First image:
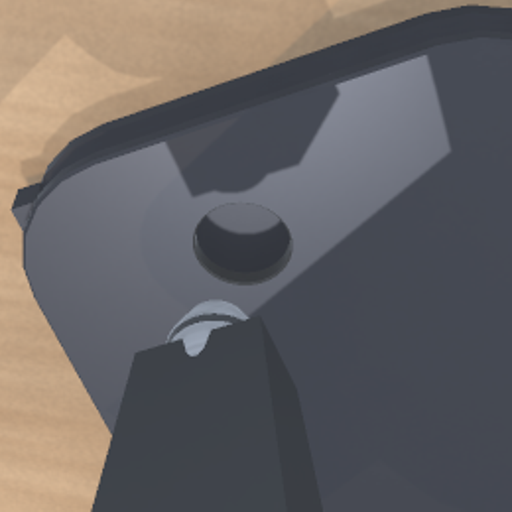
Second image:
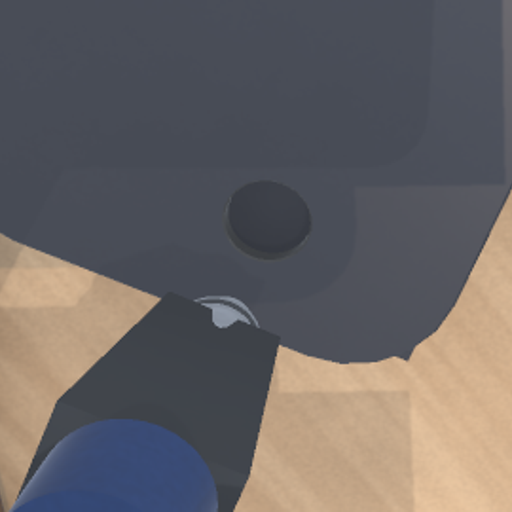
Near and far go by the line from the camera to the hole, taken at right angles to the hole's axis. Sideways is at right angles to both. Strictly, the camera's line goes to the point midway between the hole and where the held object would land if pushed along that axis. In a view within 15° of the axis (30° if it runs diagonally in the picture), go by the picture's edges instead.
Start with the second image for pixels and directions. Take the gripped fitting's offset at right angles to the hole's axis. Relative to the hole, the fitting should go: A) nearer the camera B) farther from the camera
A
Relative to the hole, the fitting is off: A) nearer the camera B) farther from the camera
B
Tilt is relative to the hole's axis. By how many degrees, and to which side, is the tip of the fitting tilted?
2° to the right
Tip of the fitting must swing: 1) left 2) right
1
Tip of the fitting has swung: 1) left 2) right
2
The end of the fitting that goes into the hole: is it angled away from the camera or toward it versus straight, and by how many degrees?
Away from the camera, 2°
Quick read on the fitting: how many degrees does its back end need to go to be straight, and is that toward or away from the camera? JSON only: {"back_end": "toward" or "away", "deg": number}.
{"back_end": "away", "deg": 2}
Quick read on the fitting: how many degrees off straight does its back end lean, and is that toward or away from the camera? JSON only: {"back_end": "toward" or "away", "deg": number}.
{"back_end": "toward", "deg": 2}
